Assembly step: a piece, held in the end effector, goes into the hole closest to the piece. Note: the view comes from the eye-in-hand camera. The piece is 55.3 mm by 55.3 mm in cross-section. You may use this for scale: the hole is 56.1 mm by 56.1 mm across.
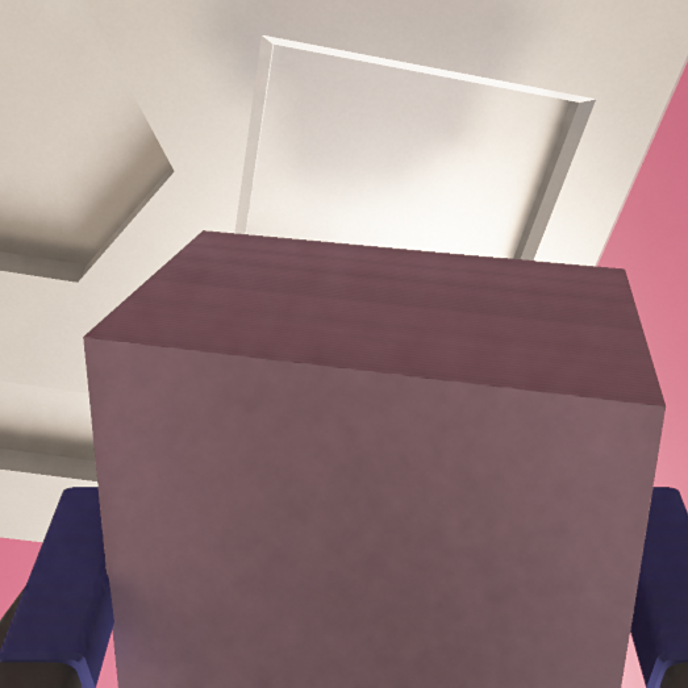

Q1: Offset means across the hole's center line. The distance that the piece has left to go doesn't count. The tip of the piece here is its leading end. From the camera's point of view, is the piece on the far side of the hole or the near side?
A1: The far side

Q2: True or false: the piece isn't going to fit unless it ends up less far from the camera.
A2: True

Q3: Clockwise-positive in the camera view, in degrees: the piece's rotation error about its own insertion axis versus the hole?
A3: -11.5°

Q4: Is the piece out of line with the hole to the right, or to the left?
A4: left

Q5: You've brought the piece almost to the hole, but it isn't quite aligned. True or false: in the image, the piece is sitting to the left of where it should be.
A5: True

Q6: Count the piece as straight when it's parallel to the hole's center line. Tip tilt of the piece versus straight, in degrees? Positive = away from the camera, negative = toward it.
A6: +14.6°

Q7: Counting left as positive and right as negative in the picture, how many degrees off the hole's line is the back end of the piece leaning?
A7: 10.0°

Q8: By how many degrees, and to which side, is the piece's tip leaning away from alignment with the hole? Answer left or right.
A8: 10.0 degrees, right

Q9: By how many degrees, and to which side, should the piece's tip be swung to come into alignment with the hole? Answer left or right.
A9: 10.0 degrees, left
